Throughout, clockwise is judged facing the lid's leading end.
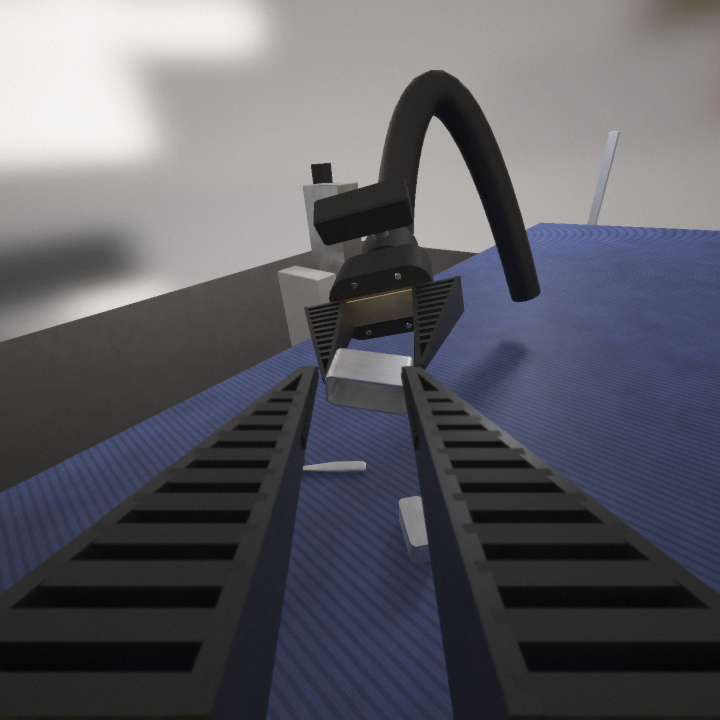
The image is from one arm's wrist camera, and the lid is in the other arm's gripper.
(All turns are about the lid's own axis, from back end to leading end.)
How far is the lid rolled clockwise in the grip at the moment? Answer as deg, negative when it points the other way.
17
